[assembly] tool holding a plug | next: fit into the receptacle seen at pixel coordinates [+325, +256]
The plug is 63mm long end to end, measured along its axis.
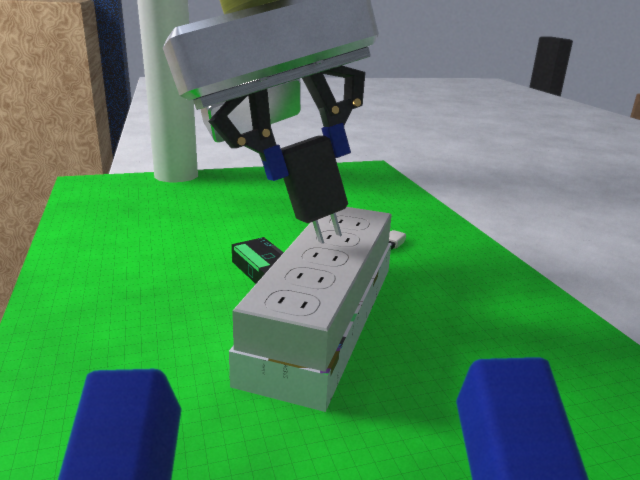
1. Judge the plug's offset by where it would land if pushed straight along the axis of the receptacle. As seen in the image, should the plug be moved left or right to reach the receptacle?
Left
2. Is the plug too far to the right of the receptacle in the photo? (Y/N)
Y
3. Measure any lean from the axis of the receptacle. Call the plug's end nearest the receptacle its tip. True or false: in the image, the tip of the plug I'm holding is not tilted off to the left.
True
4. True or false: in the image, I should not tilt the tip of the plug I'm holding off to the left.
False
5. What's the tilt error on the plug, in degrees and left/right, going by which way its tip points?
19° right
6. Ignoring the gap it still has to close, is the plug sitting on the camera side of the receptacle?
No
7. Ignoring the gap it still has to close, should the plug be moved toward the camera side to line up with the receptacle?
Yes
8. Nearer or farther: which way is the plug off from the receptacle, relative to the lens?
Farther
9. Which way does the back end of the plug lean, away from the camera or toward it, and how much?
Away from the camera, 7 degrees.
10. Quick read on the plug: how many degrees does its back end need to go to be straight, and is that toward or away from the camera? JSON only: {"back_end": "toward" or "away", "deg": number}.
{"back_end": "toward", "deg": 7}
